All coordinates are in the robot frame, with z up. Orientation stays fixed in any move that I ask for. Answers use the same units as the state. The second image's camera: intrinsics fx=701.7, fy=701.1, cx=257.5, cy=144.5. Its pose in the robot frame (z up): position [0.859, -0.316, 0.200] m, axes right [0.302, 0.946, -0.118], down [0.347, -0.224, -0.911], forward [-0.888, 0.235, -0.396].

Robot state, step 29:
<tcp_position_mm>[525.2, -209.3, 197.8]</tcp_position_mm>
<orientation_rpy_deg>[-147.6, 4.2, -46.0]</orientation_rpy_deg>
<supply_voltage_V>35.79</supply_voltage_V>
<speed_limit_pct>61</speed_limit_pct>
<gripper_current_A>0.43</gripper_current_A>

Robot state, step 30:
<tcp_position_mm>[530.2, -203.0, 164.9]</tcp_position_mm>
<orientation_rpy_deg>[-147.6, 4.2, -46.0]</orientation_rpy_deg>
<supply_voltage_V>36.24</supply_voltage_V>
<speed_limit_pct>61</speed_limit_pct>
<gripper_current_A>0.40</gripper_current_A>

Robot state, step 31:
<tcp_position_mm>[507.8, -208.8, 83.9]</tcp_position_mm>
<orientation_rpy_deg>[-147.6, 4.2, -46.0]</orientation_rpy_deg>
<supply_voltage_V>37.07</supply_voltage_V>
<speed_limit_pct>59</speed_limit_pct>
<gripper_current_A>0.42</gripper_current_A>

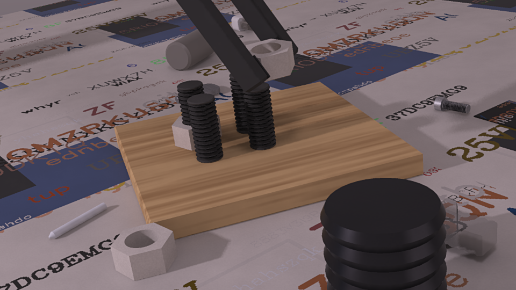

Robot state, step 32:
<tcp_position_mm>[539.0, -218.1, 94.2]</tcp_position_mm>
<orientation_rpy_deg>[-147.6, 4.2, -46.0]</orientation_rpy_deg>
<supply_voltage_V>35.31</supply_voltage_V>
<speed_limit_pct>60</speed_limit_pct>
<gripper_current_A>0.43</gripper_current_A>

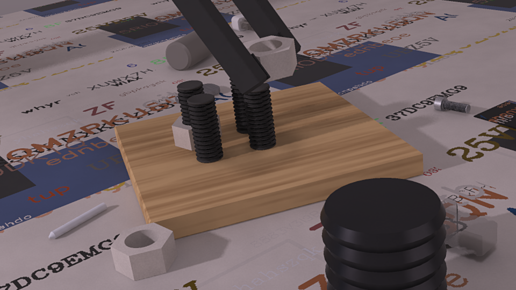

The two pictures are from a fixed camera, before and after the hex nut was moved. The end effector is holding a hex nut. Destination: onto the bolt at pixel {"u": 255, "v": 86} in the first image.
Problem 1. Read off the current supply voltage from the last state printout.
35.31 V
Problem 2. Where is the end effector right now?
[539.0, -218.1, 94.2]
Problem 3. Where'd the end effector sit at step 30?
[530.2, -203.0, 164.9]
